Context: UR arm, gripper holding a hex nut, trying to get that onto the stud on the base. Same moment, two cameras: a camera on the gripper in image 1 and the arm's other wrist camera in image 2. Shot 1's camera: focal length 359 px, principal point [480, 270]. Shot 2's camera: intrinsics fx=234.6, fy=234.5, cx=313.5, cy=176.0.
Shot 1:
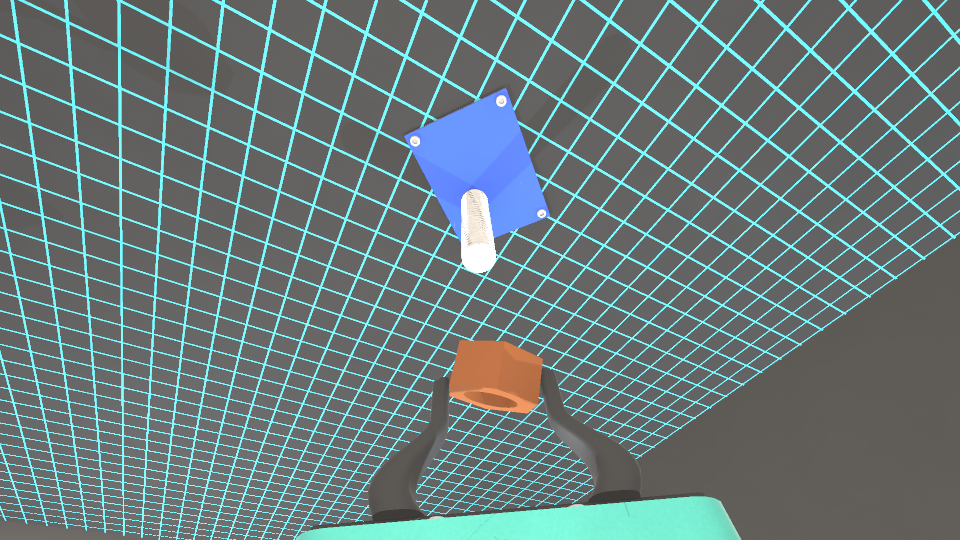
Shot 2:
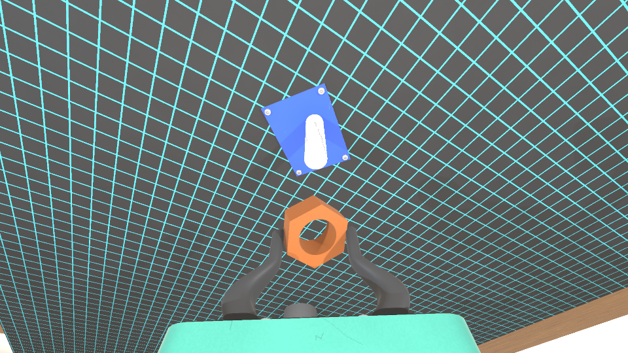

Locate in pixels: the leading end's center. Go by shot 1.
[498, 356]

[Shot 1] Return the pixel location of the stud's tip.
[478, 259]

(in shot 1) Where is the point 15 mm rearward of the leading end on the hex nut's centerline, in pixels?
[491, 394]

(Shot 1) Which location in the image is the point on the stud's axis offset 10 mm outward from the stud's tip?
[479, 269]

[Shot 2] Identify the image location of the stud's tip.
[315, 160]

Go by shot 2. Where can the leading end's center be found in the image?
[310, 224]

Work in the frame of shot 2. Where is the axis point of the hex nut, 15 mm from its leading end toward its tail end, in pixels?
[317, 235]

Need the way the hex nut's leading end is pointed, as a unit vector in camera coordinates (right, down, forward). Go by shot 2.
[-0.26, -0.22, 0.94]

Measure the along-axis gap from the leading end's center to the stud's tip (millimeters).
71.7 mm

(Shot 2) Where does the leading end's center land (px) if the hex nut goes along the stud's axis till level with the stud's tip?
[310, 160]

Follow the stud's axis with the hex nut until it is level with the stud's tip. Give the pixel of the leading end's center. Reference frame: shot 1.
[487, 258]

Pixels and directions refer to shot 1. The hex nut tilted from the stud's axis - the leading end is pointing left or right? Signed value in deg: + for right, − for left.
15

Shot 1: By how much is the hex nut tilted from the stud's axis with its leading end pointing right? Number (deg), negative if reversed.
15

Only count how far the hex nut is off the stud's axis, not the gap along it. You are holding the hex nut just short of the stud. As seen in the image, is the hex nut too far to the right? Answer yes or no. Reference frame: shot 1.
Yes

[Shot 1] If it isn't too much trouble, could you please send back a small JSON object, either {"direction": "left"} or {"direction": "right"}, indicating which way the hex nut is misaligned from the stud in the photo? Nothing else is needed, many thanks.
{"direction": "right"}

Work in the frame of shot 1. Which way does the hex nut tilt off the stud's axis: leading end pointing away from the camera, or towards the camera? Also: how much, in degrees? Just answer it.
towards, 23°

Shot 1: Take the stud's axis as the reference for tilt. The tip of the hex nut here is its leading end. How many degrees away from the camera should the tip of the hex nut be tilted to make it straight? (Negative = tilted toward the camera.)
23°

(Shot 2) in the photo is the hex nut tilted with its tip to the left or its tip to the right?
left

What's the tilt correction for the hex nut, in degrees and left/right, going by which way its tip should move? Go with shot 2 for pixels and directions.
15° right

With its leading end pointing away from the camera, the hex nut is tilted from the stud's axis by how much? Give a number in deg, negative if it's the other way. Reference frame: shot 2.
23

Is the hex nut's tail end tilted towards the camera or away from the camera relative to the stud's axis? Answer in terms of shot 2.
towards
